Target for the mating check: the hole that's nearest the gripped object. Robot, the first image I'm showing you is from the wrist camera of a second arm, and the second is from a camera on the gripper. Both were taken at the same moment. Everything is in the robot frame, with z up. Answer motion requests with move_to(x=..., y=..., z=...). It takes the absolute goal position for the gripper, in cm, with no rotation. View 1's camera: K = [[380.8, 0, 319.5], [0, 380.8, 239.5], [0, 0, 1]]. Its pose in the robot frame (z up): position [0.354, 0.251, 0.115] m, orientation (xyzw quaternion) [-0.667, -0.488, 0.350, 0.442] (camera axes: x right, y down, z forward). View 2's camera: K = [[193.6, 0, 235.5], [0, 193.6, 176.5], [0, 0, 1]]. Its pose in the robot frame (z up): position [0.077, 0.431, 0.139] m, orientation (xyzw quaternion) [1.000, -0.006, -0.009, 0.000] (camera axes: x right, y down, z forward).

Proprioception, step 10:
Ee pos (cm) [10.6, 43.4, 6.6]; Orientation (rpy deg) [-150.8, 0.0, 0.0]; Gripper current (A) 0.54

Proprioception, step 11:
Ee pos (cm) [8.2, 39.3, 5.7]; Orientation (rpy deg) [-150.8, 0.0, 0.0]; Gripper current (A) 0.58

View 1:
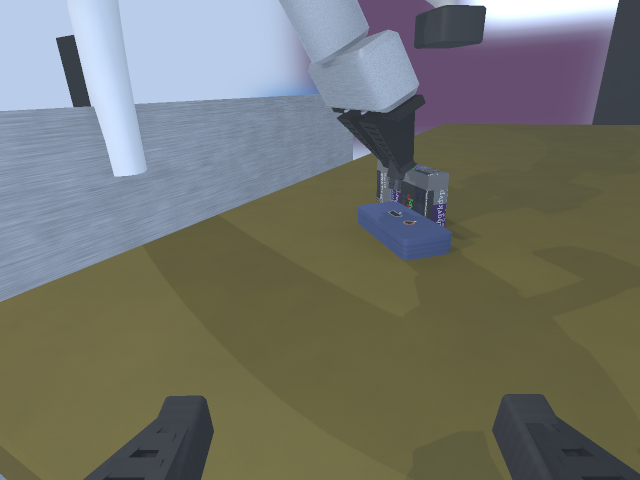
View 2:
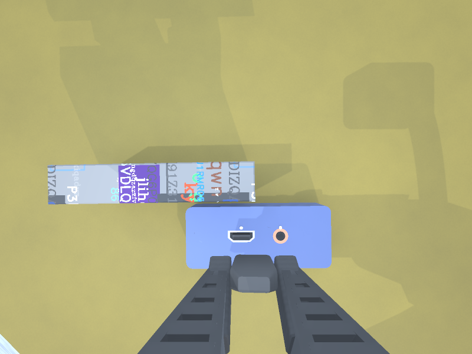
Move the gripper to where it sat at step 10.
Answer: move_to(x=10.6, y=43.4, z=6.6)

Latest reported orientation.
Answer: [-150.8, 0.0, 0.0]

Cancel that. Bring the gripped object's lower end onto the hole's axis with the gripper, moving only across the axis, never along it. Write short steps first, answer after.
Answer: Now at [8.2, 39.3, 5.7]
Move by [-0.6, 0.5, 0.0]
x: 8.2 - 0.6 = 7.6
y: 39.3 + 0.5 = 39.8
z: 5.7 + 0.0 = 5.7
Final answer: move_to(x=7.6, y=39.8, z=5.7)
